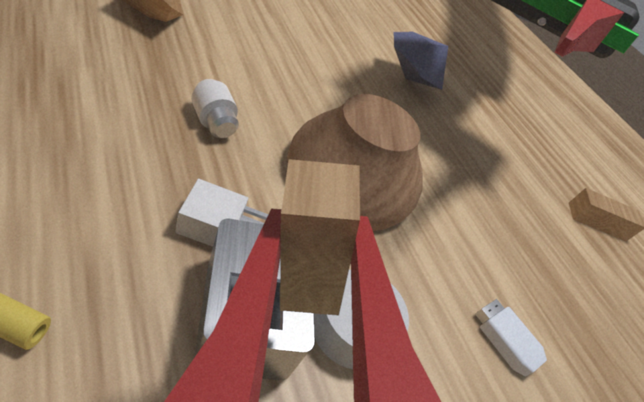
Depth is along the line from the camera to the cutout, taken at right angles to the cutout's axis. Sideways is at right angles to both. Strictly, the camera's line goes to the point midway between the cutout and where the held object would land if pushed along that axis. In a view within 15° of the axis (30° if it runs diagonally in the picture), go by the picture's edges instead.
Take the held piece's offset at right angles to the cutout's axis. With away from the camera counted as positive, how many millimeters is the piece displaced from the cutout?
-7 mm

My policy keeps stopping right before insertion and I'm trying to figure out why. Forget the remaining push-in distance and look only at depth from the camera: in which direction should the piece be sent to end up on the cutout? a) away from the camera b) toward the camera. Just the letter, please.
a

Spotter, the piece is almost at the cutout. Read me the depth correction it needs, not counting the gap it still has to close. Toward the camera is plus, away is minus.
-7 mm

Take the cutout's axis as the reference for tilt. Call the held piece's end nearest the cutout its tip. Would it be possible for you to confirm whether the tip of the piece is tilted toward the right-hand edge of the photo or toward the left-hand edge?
It is tilted toward the right-hand edge.

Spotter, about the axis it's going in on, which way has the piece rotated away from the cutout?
Clockwise

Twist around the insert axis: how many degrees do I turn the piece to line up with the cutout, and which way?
5°, counterclockwise

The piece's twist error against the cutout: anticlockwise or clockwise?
The twist error is clockwise.

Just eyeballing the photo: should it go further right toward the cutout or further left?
It should go further left.

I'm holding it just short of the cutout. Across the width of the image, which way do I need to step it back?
To the left.
